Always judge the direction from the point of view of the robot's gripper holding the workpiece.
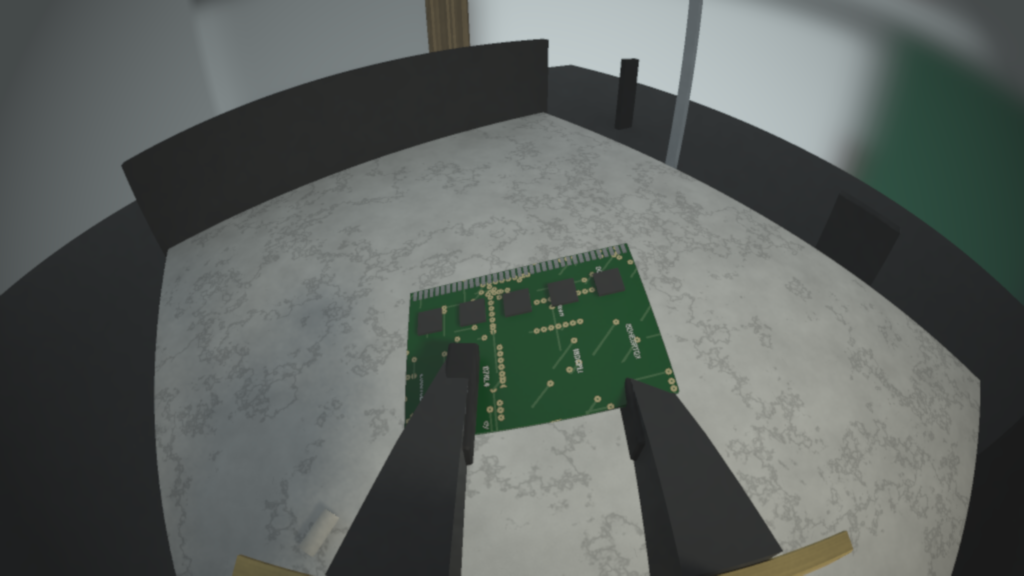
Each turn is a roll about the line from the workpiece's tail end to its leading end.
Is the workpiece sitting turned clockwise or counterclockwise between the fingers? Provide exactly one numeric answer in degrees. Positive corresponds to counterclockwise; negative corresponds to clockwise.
+13
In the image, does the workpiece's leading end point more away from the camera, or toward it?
away
